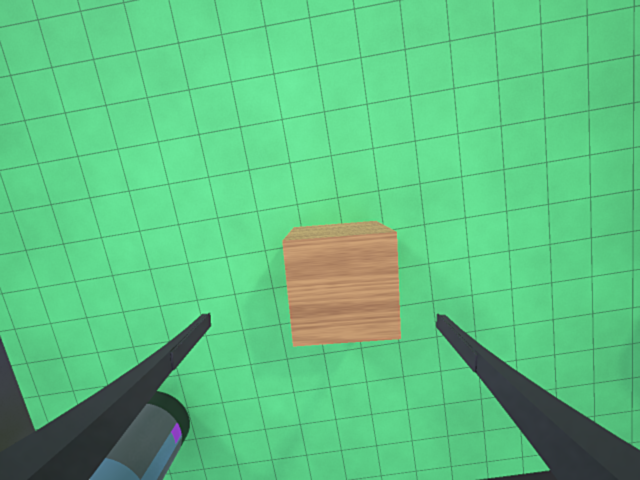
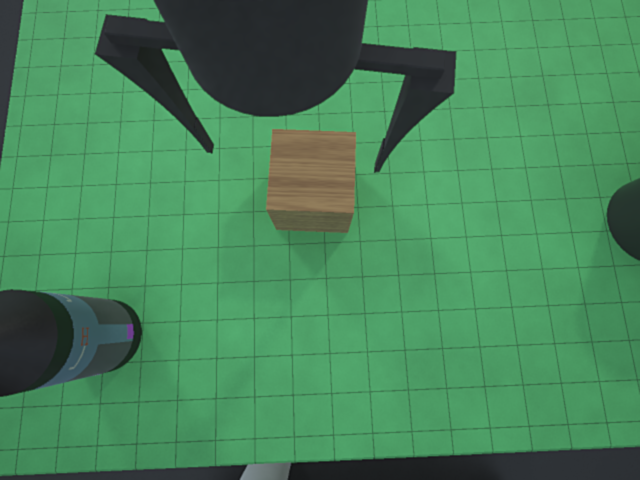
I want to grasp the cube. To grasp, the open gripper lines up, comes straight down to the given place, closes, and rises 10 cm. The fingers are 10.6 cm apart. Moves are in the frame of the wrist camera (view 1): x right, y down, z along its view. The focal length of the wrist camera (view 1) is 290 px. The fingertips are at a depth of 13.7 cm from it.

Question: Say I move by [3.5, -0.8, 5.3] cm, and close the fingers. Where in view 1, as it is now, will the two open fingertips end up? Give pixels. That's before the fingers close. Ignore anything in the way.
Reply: [294, 285] and [457, 285]

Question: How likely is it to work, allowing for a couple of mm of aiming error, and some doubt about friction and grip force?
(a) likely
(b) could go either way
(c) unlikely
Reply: b

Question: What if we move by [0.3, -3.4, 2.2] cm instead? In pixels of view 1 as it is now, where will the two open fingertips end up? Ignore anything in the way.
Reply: [231, 245] and [424, 245]

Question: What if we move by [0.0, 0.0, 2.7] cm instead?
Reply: [228, 306] and [417, 307]

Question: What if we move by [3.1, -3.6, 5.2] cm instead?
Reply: [288, 241] and [451, 241]

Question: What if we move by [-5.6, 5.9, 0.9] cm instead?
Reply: [105, 431] and [316, 433]

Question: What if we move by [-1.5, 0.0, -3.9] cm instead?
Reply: [122, 350] and [437, 352]

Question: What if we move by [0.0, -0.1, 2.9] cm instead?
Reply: [230, 303] and [415, 304]

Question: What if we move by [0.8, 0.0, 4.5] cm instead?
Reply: [250, 299] and [419, 300]
